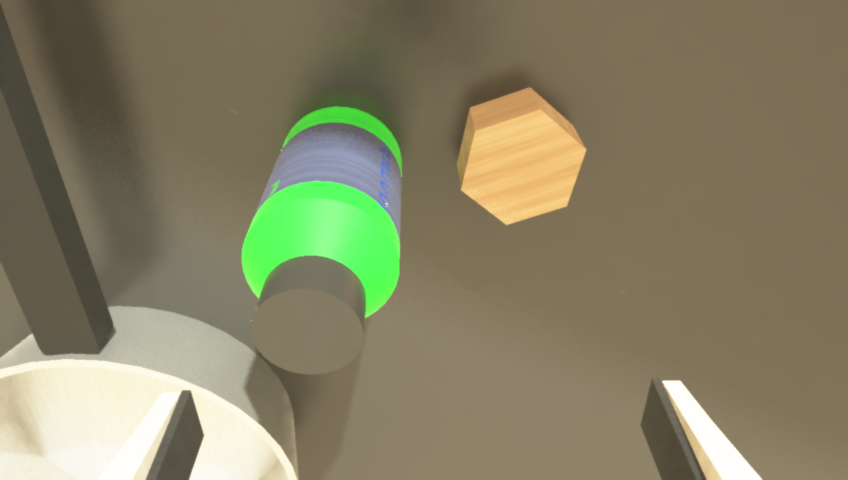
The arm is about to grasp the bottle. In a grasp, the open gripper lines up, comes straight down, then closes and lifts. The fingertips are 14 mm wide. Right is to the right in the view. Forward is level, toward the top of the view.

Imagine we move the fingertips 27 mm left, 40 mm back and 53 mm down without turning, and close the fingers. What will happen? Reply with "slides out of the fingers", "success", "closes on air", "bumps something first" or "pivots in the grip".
closes on air

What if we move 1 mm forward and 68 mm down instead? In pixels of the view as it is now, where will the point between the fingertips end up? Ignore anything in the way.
[418, 232]
